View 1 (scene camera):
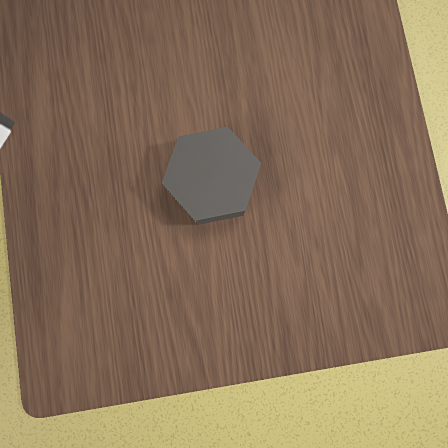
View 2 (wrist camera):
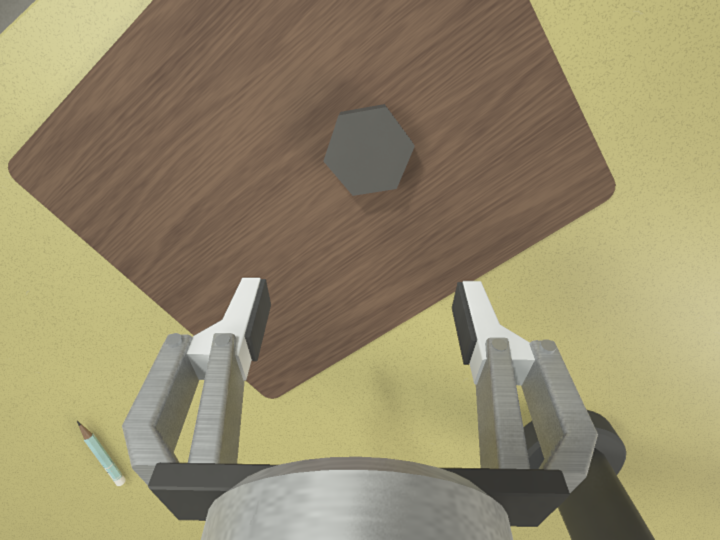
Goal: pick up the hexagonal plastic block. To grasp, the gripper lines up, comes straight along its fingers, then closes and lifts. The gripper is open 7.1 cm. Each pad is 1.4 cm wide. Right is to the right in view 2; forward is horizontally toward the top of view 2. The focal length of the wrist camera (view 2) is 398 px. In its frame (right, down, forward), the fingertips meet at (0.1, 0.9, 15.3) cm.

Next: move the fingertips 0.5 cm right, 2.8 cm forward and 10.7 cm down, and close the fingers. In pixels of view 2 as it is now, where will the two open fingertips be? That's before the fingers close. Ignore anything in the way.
(311, 159) and (431, 161)

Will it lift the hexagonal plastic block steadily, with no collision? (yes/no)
yes
